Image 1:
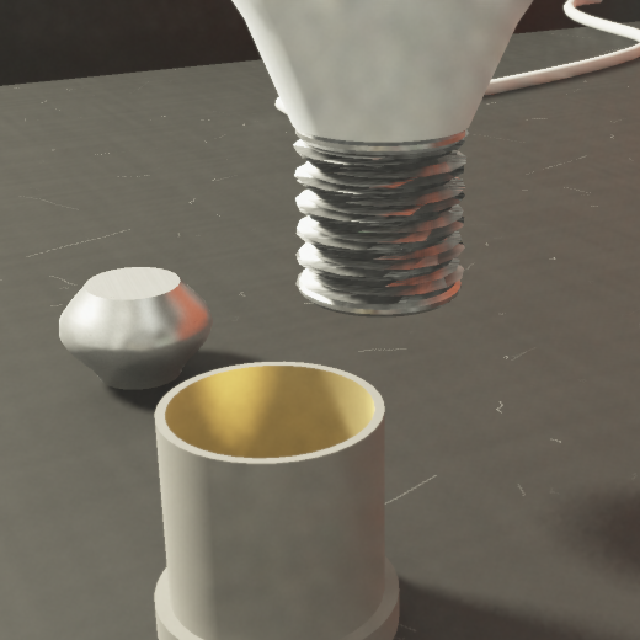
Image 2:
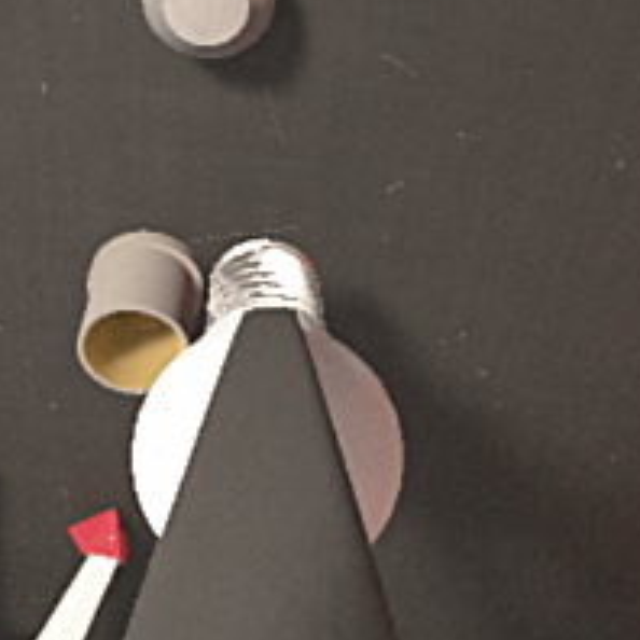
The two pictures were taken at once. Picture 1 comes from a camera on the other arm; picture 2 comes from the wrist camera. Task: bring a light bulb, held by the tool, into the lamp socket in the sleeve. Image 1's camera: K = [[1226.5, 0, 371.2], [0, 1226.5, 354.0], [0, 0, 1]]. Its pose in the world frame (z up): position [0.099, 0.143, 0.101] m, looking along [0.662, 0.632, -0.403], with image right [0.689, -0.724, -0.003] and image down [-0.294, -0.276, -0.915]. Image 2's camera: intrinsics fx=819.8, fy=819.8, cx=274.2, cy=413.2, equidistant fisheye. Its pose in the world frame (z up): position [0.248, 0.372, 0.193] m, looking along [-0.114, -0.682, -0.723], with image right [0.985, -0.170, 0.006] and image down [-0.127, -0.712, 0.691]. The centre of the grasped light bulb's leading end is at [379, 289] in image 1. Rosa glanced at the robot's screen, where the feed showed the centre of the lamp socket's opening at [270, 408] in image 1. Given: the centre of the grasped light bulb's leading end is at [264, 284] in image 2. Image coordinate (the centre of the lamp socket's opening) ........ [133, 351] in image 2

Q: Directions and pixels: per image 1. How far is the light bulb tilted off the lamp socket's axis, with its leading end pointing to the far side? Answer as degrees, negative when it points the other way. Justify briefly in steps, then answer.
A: If it were straight, the light bulb would be seen about 69° from end-on
It's seen about 70° from end-on
Its tail end leans 70 - 69 = 1° to the far side, so its leading end points to the near side
Answer: -1

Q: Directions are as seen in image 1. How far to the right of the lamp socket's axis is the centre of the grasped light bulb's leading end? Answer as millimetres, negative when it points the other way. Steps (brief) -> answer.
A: Leading end at [379, 289], lamp socket at [270, 408]
Gap along the axis ≈ 1.8 mm
Pushed straight in, it lands at [379, 300]
Its miss has a component of 110.2 px right
Scale that way ≈ 7.1 px/mm
Offset = 110.2 / 7.1 = 15.5 mm
Answer: 15.5

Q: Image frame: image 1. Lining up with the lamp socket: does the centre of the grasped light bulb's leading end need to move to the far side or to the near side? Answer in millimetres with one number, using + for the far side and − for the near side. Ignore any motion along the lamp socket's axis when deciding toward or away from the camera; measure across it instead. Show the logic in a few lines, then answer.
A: Image 1: leading end at [379, 289], lamp socket at [270, 408]
Image 2: leading end at [264, 284], lamp socket at [133, 351]
Let g be the gap along the axis, d the offset away from image 1's camera, and s the offset to the right in image 1
s ≈ 15.5 mm
In image 1 it looks 17.5 mm out along the axis: 0.9 g + 0.44 d - 0.02 s = 17.5
In image 2 it looks -21.5 mm out along the axis: 0.65 g - 0.72 d + 0.25 s = -21.5
Solving: g = 1.8 mm, d = 36.8 mm
Answer: -36.8

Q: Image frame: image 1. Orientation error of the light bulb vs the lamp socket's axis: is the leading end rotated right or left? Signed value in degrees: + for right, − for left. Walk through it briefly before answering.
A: Leading end at [379, 289]
30 mm back along its center line: [381, 94]
If it were straight, that would be at [379, 95]
The difference has a component of 1.7 px right
At about 6.91 px/mm, that's 1.7 / 6.91 = 0.2 mm
Its tail end leans asin(0.2 / 30) = 0° that way
Answer: 0
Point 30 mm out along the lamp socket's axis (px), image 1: [261, 178]
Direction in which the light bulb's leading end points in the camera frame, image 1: [0.00, 0.92, 0.39]
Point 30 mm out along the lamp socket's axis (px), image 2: [117, 435]
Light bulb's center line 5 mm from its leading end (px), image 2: [264, 296]
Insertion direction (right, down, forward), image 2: [-0.01, -0.69, 0.72]
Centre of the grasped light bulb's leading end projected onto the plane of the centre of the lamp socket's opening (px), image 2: [264, 279]
